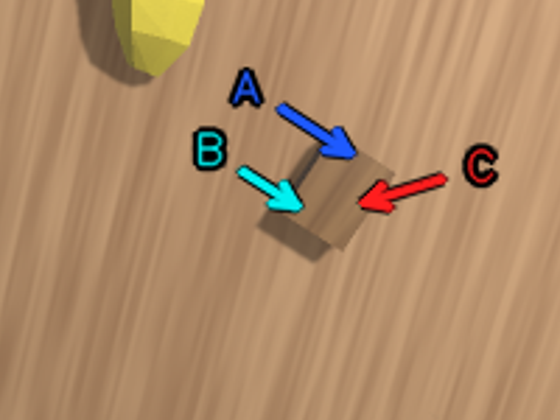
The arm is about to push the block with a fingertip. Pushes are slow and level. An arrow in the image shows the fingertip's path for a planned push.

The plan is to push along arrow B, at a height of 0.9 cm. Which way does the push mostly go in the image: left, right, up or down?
right

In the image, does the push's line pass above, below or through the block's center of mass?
Below it

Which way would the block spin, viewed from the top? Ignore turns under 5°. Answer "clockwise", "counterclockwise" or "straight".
counterclockwise
